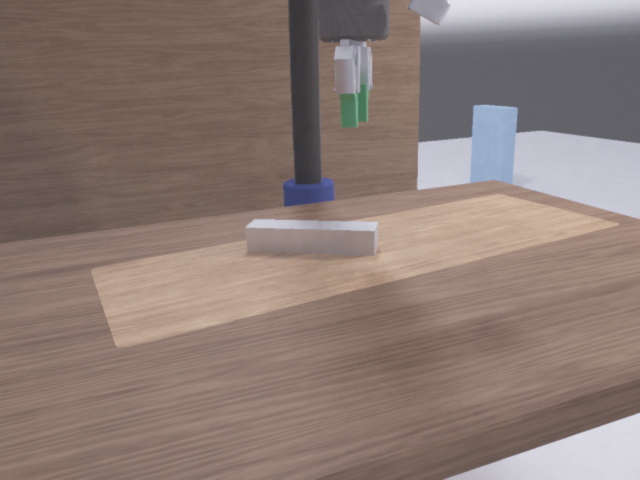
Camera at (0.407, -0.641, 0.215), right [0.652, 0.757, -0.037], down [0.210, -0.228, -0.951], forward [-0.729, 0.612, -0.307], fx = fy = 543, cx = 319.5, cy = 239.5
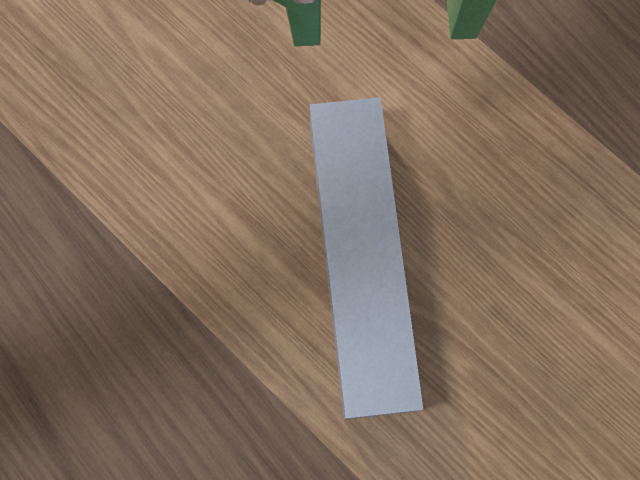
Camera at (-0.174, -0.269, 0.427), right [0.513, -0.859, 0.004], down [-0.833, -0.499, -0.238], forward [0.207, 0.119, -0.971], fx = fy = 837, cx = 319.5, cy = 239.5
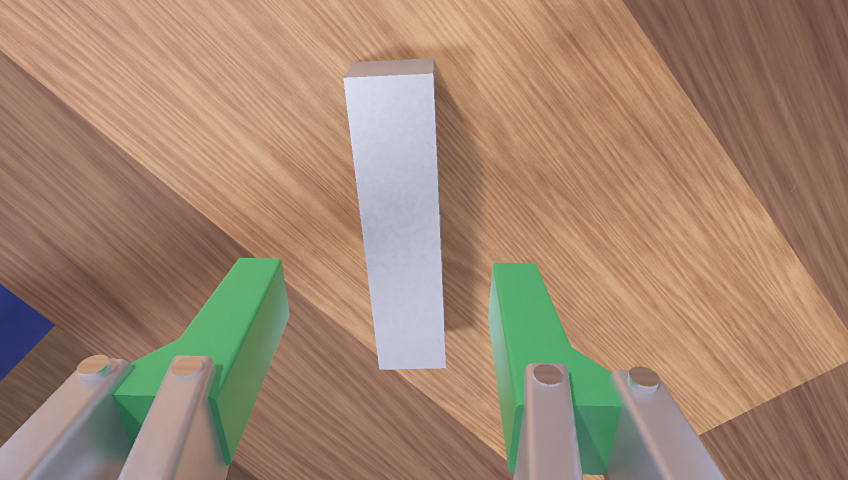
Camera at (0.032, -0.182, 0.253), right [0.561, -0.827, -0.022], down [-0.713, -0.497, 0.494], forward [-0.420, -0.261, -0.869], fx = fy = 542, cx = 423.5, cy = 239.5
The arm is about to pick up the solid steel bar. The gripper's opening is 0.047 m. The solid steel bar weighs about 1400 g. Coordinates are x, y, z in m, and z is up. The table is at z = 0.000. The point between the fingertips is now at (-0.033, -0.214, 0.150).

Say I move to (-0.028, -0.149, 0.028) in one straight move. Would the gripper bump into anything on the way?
No

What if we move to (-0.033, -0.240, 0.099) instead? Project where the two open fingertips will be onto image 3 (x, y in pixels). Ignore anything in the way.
(397, 236) and (542, 239)

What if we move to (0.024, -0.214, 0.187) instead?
(419, 150) and (793, 156)
